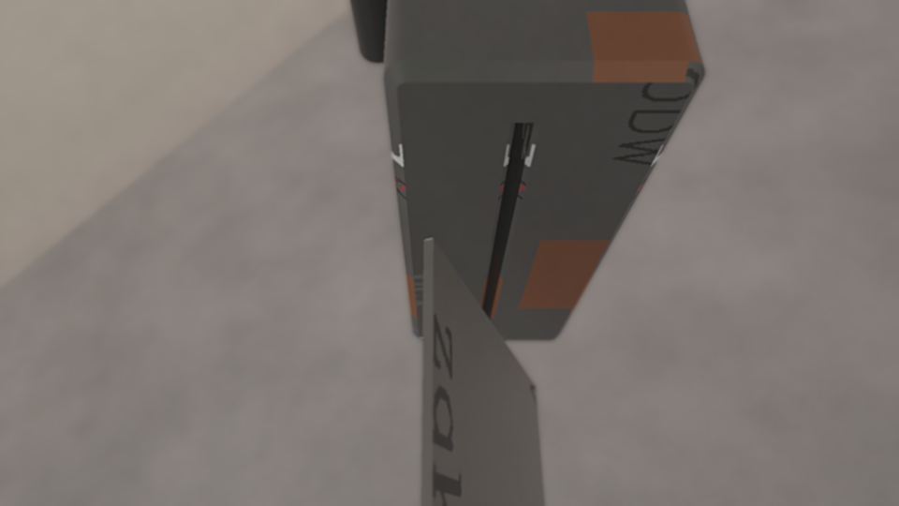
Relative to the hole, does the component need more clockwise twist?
Yes.

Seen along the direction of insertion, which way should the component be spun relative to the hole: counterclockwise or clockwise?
It should be spun clockwise.

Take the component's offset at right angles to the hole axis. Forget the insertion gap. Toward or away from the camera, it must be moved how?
Toward the camera

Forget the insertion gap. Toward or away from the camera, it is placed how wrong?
Too far away from the camera

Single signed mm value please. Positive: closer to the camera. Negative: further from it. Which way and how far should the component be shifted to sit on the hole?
4
